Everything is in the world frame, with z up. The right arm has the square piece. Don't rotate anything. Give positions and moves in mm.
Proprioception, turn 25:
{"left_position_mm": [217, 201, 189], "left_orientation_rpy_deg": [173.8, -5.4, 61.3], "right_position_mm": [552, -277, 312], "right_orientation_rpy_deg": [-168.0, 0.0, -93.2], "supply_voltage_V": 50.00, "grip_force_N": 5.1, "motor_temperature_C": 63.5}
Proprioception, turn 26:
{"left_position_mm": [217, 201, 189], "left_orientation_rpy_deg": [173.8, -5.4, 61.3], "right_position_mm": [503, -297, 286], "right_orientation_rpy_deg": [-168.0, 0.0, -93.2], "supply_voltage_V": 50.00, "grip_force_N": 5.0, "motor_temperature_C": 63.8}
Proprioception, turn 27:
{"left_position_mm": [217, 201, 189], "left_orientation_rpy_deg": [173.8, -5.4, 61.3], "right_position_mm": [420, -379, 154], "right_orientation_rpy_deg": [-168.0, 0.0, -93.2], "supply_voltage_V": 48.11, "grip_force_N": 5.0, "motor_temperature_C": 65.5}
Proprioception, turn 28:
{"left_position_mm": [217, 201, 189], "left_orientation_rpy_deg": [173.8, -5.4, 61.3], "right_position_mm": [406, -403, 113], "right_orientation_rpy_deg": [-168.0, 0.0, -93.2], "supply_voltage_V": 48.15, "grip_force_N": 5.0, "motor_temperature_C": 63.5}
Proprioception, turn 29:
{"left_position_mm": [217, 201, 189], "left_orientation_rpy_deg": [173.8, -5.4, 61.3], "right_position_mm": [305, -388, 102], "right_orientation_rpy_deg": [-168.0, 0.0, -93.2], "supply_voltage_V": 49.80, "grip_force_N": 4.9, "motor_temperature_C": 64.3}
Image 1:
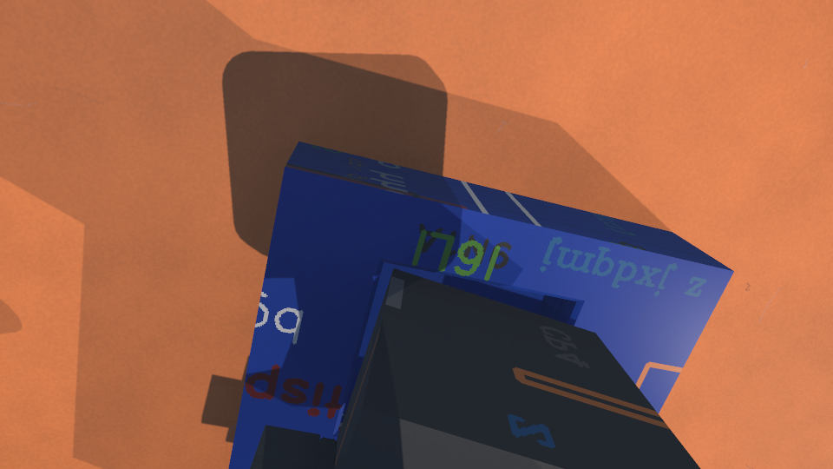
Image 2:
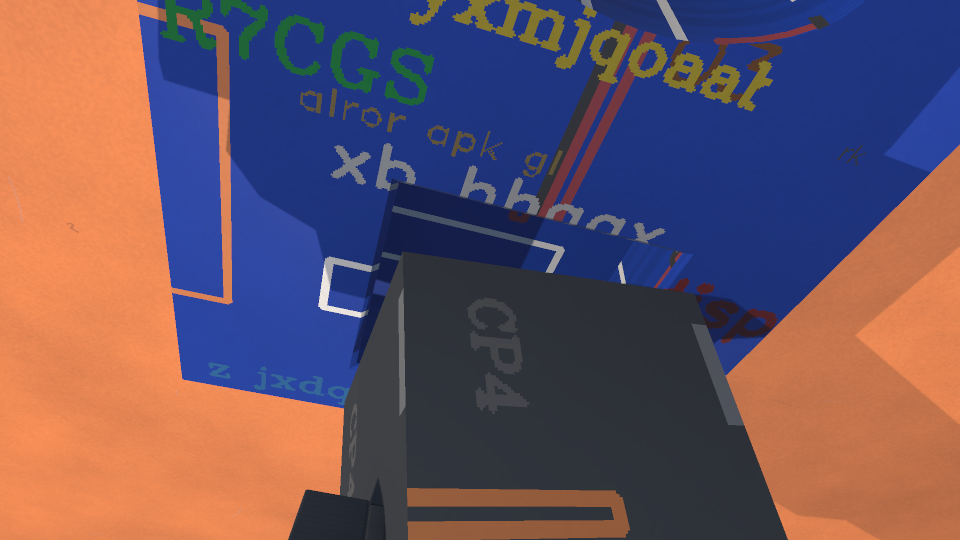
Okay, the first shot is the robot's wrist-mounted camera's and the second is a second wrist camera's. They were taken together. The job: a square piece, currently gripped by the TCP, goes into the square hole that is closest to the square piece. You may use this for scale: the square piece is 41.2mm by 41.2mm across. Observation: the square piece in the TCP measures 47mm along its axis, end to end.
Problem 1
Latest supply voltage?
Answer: 49.80 V

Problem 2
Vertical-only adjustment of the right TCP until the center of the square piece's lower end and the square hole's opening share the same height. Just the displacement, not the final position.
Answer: [0, 0, -7]
